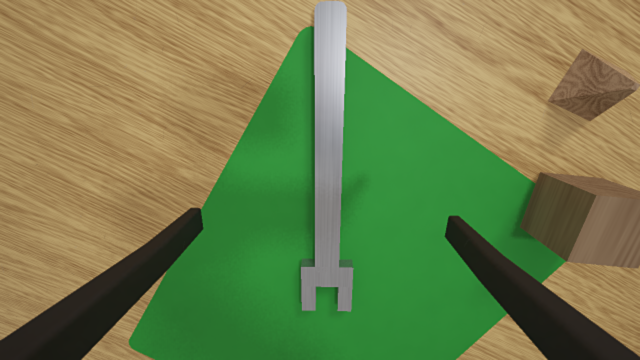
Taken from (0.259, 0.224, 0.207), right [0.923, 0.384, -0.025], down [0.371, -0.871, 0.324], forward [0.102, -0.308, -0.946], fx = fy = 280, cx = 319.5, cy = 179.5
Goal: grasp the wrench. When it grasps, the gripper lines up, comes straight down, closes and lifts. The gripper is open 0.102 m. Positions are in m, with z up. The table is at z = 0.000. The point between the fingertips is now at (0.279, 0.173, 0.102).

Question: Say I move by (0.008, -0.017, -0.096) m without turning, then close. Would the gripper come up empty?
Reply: No

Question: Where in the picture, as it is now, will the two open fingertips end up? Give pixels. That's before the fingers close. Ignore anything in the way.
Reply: (260, 183) and (393, 187)

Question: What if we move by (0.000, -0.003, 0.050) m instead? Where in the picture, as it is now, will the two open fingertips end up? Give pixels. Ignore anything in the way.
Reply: (115, 320) and (521, 335)

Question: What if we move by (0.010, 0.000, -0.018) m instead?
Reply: (237, 210) and (449, 216)

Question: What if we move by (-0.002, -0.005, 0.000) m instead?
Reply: (194, 226) and (436, 234)

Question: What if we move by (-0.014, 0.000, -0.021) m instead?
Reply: (192, 189) and (402, 195)

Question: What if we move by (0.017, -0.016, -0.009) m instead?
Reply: (237, 250) and (453, 257)

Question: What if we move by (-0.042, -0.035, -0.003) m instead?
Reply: (97, 246) and (321, 254)

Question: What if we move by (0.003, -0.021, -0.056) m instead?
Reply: (235, 207) and (396, 212)
